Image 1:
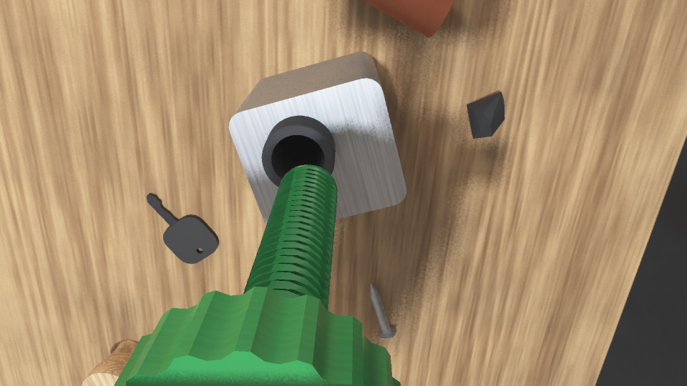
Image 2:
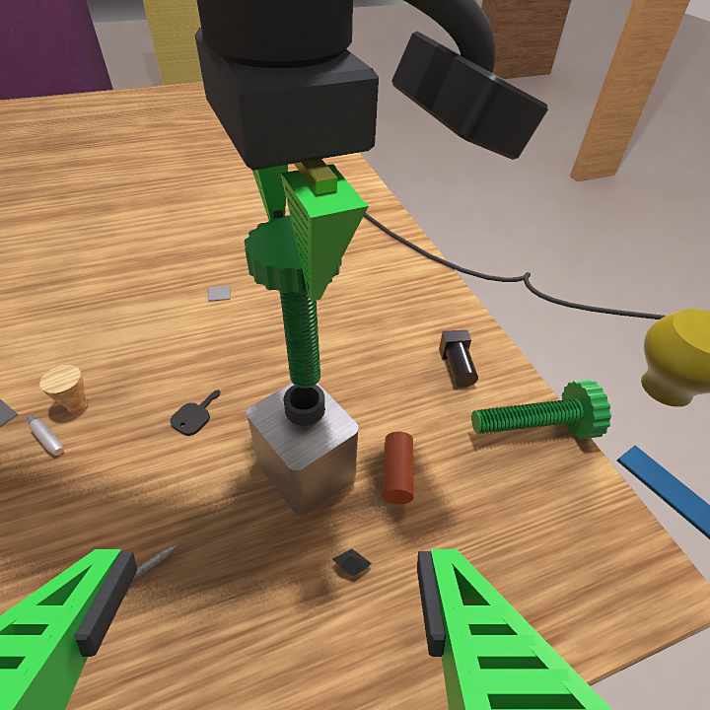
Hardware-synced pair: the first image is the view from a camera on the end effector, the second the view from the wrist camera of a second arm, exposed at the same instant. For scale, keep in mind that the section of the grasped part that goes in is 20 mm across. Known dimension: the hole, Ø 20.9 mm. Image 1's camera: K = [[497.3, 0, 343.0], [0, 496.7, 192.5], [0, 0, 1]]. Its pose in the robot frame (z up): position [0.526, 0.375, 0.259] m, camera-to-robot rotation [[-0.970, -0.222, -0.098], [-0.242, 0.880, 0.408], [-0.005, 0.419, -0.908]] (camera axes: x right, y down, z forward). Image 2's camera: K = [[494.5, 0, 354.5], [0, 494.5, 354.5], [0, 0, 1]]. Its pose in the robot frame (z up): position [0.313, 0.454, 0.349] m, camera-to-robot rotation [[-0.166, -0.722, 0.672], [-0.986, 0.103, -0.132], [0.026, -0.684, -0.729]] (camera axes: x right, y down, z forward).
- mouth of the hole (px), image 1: (298,160)
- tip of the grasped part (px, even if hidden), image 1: (308,190)
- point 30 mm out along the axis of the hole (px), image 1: (290,192)
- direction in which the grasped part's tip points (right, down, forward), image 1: [0.02, -0.43, 0.90]
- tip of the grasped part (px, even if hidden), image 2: (305,377)
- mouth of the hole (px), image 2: (304,397)
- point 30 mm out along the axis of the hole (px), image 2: (302,368)
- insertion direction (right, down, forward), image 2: [-0.03, 0.68, 0.73]
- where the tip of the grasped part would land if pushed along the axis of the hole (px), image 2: (307,404)
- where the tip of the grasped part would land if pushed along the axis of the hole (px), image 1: (313,160)
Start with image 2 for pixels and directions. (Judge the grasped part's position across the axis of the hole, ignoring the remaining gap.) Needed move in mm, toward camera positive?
-5.8 mm
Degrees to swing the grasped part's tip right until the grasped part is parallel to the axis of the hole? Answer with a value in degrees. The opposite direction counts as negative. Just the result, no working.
-0.7
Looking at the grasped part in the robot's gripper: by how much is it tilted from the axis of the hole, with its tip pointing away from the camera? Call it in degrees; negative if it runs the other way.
-1.0
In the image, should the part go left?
Yes
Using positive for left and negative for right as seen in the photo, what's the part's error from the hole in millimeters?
-1.8 mm
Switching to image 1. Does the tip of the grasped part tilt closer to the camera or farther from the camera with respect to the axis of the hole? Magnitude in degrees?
closer, 0.6 degrees
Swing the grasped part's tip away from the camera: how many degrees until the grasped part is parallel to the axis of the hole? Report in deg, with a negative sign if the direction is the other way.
0.6
